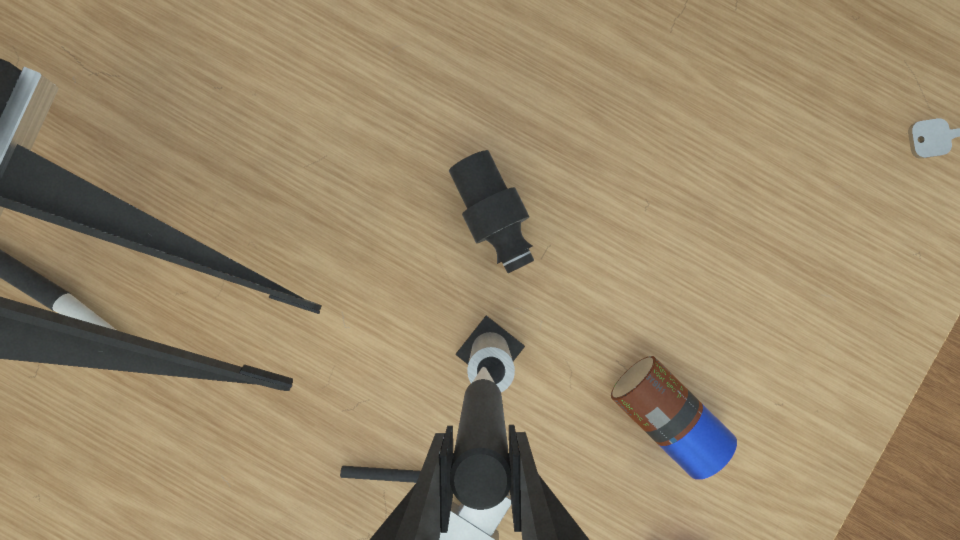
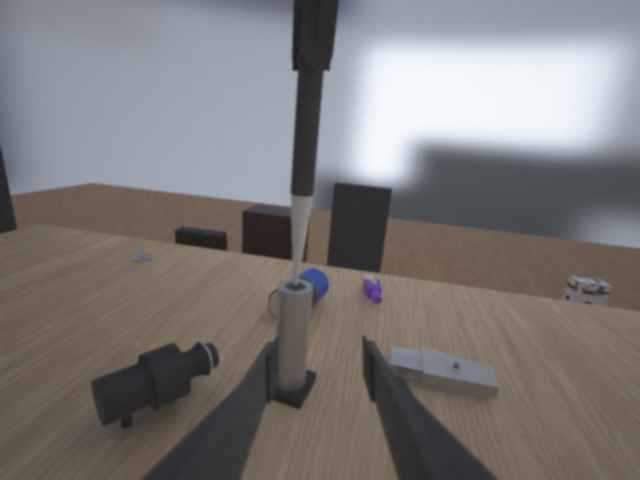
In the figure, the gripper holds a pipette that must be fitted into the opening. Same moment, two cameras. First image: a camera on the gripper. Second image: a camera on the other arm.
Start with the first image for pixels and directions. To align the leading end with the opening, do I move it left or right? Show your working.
Leading end at (483, 369), opening at (491, 370)
Gap along the axis ≈ 2.9 mm
Pushed straight in, it lands at (483, 368)
Its miss has a component of 7.2 px left
Scale that way ≈ 2.25 px/mm
Offset = 7.2 / 2.25 = 3.2 mm
Answer: right
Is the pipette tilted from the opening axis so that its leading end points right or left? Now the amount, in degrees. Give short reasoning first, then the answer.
Leading end at (483, 369)
50 mm back along its center line: (483, 395)
If it were straight, that would be at (482, 394)
The difference has a component of 0.1 px right
At about 2.88 px/mm, that's 0.1 / 2.88 = 0.0 mm
Its rear end leans asin(0.0 / 50) = 0° that way
Answer: 0°
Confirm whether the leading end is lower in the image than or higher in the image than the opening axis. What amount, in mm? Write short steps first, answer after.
Leading end at (483, 369), opening at (491, 370)
Gap along the axis ≈ 2.9 mm
Pushed straight in, it lands at (483, 368)
Its miss has a component of 2.1 px toward the top of the picture
Scale that way ≈ 2.26 px/mm
Offset = 2.1 / 2.26 = 0.9 mm
Answer: higher, 0.9 mm
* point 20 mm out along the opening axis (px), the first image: (491, 379)
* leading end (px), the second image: (295, 284)
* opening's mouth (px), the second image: (295, 286)
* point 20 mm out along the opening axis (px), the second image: (297, 254)
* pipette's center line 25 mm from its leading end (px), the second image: (298, 243)
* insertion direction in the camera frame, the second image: [-0.08, 0.95, 0.30]
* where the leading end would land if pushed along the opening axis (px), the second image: (295, 288)
